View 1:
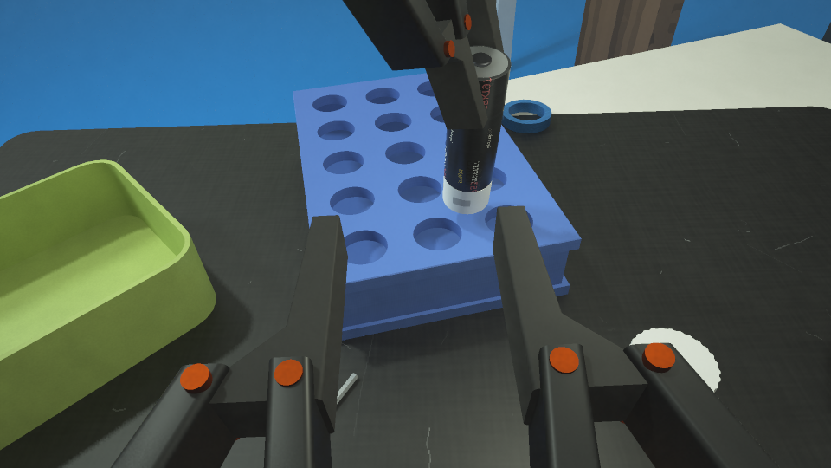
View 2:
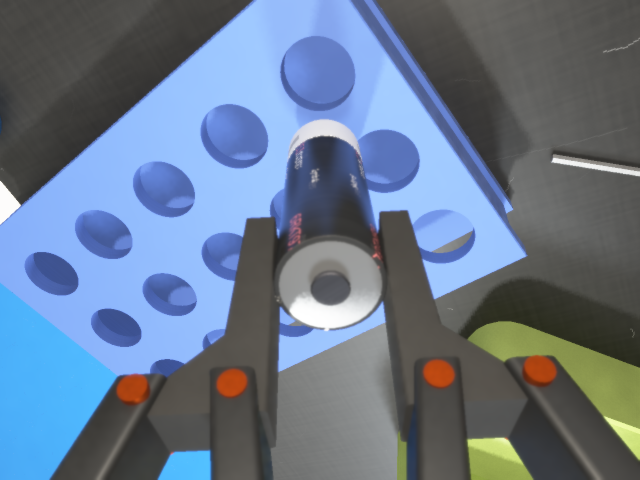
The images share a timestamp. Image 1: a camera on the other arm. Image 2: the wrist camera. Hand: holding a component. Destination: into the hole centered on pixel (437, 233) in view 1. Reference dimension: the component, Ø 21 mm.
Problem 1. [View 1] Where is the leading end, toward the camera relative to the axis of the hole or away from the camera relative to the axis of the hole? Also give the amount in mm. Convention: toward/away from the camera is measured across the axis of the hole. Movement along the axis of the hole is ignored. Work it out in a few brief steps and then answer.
View 1: leading end at (465, 197), hole at (437, 233)
View 2: leading end at (324, 153), hole at (384, 162)
Let g be the gap along the axis, d the offset away from view 1's camera, and s the offset to the right in view 1
s ≈ 12.4 mm
In view 1 it looks 16.3 mm out along the axis: 0.74 g + 0.67 d - 0.02 s = 16.3
In view 2 it looks -17.8 mm across the axis (right is positive): -0.93 d - 0.37 s = -17.8
Solving: g = 9.5 mm, d = 14.2 mm
Answer: 14.2 mm away
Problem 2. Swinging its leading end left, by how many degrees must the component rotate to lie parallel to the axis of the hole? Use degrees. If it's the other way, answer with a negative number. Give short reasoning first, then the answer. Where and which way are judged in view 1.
Leading end at (465, 197)
50 mm back along its center line: (475, 108)
If it were straight, that would be at (470, 95)
The difference has a component of 5.4 px right
At about 2.62 px/mm, that's 5.4 / 2.62 = 2.1 mm
Its rear end leans asin(2.1 / 50) = 2° that way, so its leading end points left
Answer: -2
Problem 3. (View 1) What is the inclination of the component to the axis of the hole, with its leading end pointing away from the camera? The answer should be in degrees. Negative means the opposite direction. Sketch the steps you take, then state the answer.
Leading end at (465, 197)
50 mm back along its center line: (475, 108)
If it were straight, that would be at (470, 95)
The difference has a component of 10.5 px toward the camera
At about 1.27 px/mm, that's 10.5 / 1.27 = 8.3 mm
Its rear end leans asin(8.3 / 50) = 10° that way, so its leading end points away from the camera
Answer: 10
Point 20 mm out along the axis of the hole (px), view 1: (437, 198)
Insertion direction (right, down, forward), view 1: [0.04, 0.74, 0.67]
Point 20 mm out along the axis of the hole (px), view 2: (381, 194)
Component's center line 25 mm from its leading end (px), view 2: (325, 188)
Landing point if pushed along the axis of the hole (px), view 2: (327, 140)
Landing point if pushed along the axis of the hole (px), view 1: (465, 213)
